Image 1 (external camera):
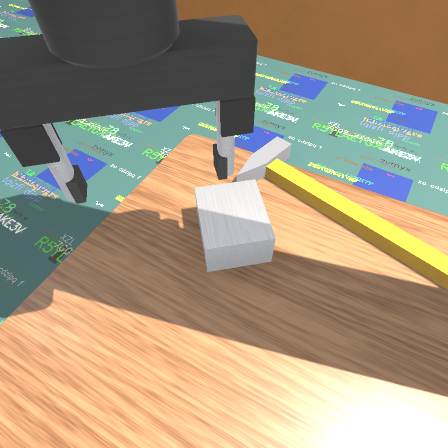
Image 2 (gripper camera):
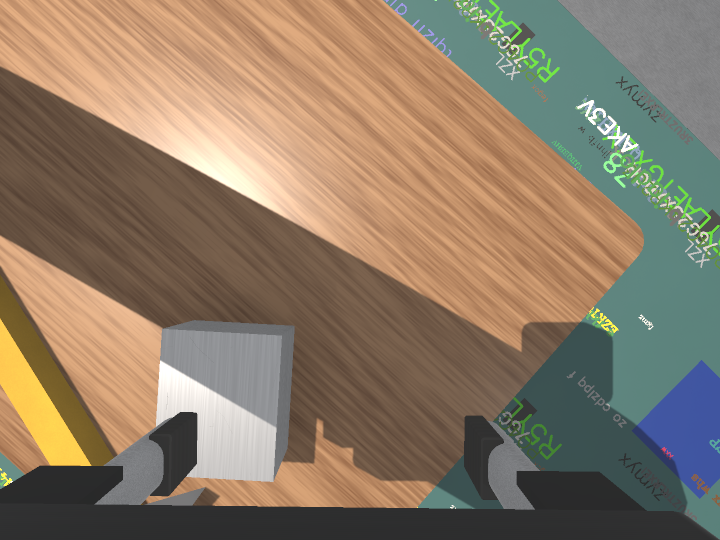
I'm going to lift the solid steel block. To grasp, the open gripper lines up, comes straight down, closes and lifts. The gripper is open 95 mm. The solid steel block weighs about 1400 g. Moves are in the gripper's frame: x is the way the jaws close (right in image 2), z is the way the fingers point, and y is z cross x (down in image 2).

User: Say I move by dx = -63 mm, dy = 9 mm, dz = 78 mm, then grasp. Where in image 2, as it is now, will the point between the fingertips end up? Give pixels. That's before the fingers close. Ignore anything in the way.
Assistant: [229, 393]

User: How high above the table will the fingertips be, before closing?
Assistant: 20 mm

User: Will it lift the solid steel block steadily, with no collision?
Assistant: Yes

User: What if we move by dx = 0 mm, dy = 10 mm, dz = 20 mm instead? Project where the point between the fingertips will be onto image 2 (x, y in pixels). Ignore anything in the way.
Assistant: [334, 442]

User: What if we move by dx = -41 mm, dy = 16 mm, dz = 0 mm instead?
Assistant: [216, 483]

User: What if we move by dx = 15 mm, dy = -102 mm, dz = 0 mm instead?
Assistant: [376, 155]

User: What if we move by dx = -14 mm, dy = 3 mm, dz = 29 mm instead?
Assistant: [304, 418]
